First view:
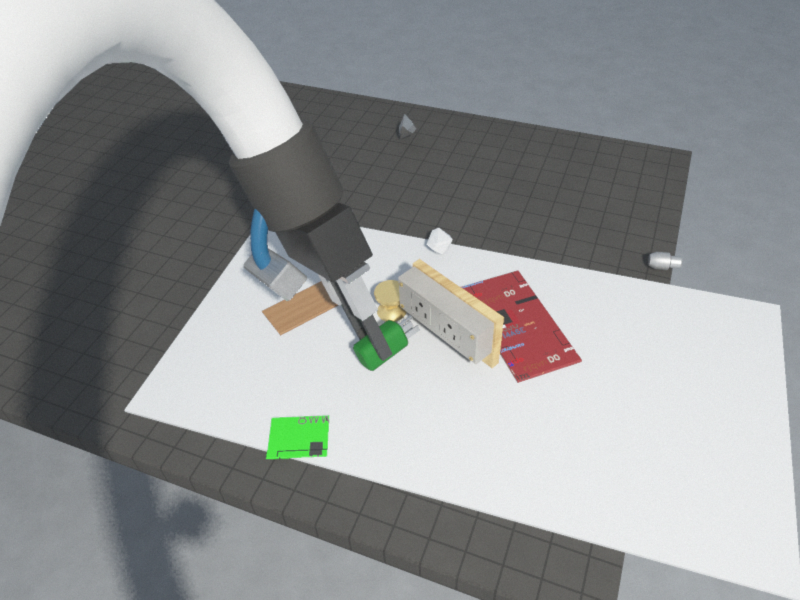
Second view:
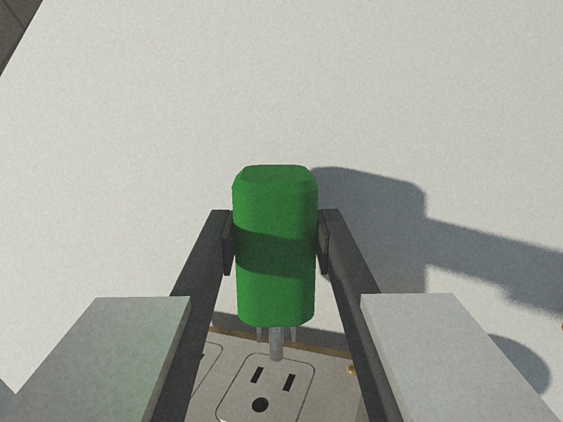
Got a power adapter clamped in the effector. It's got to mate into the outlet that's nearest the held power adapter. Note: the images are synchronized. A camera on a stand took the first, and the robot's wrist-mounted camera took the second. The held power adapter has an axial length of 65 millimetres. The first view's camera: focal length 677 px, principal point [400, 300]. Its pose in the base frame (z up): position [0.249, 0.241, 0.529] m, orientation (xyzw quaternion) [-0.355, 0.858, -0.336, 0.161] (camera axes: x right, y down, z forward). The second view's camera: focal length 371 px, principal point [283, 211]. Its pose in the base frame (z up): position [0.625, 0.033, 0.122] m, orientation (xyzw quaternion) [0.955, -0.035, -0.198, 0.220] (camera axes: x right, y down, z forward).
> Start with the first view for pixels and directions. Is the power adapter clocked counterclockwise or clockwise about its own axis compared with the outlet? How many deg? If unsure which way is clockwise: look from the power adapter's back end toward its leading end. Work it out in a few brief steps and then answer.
Across its leading end, its midline runs from [410, 314] to [416, 327]
Matched to the outlet, that would run from [412, 316] to [414, 326]
So it's rolled about 23° counterclockwise
Answer: 23° counterclockwise
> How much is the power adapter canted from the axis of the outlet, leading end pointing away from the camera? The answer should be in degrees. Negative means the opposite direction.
-9
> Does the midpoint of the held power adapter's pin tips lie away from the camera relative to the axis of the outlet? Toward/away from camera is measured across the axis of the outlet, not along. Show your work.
The first view: leading end at [413, 321], outlet at [420, 308]
The second view: leading end at [276, 346], outlet at [267, 390]
Let g be the gap along the axis, d the offset away from the first view's camera, and s the offset downward in the first view
s ≈ 5.6 mm
In the first view it looks 13.0 mm out along the axis: 0.89 g + 0.46 d = 13.0
In the second view it looks 6.4 mm across the axis (right is positive): 0.92 d - 0.38 s = 6.4
Solving: g = 9.8 mm, d = 9.3 mm
Answer: Yes
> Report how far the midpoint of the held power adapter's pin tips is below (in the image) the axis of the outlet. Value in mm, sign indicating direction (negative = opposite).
5.6
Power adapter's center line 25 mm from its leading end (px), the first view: [393, 335]
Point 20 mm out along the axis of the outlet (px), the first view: [405, 319]
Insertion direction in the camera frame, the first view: [0.74, -0.51, 0.45]
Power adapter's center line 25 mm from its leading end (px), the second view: [275, 286]
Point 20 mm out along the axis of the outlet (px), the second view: [258, 347]
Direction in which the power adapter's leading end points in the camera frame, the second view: [0.00, 0.94, 0.33]
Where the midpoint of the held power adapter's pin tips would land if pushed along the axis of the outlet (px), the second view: [279, 366]
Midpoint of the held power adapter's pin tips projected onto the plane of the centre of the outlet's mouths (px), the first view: [420, 316]
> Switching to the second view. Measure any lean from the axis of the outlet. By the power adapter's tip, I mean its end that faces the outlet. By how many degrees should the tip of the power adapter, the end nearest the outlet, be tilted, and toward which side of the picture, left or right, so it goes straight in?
8° to the right
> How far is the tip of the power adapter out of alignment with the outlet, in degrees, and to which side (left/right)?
8 degrees, left
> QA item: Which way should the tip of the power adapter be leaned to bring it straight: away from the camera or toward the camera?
The tip should be leaned 4° away from the camera.
